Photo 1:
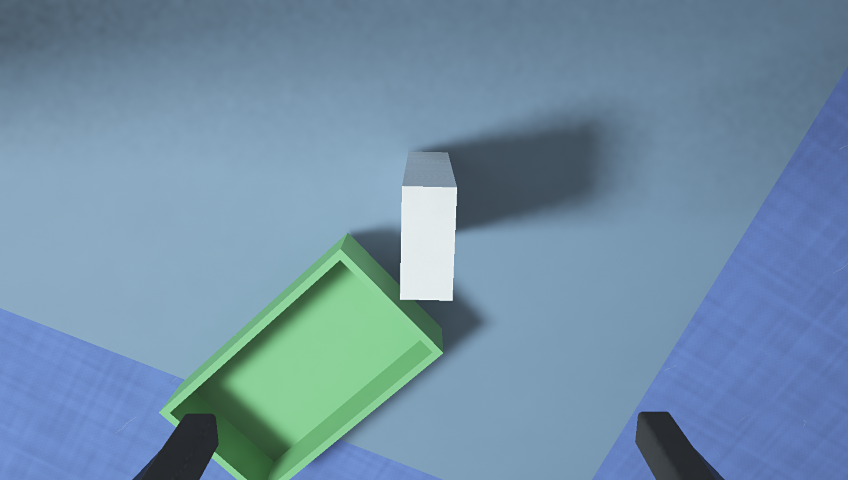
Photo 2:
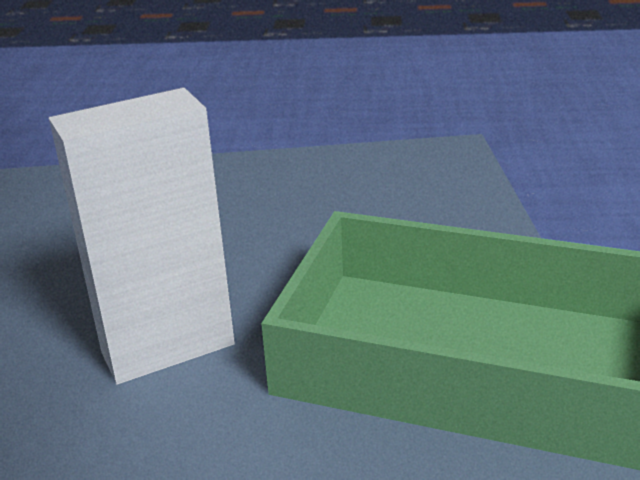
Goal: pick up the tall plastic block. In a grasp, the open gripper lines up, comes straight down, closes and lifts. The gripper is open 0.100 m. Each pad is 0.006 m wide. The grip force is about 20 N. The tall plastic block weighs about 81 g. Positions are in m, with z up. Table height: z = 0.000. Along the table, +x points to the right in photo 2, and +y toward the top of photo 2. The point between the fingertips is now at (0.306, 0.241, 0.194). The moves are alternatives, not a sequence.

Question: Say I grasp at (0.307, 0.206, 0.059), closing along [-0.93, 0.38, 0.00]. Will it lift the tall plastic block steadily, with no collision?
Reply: No

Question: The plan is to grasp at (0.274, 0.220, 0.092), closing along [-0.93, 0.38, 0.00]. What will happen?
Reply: It slips out as the fingers close.

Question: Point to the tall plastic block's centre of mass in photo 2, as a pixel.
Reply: (149, 240)

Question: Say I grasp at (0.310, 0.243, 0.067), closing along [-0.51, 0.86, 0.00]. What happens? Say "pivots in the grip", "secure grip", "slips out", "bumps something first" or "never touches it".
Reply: secure grip

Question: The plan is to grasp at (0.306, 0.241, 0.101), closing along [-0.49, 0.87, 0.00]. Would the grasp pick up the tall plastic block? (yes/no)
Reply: no

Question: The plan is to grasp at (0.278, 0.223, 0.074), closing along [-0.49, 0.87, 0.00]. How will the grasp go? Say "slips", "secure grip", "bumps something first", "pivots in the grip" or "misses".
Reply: secure grip

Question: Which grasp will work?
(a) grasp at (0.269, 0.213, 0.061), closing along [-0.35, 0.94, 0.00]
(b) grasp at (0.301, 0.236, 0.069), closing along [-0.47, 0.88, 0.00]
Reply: (b)

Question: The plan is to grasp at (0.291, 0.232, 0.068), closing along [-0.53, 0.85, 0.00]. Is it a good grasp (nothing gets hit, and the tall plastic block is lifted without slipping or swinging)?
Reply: Yes

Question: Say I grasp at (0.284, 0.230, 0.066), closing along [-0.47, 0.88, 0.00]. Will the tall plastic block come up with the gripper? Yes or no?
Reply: Yes

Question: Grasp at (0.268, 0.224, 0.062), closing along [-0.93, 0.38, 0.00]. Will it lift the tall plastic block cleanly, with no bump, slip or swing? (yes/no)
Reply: no
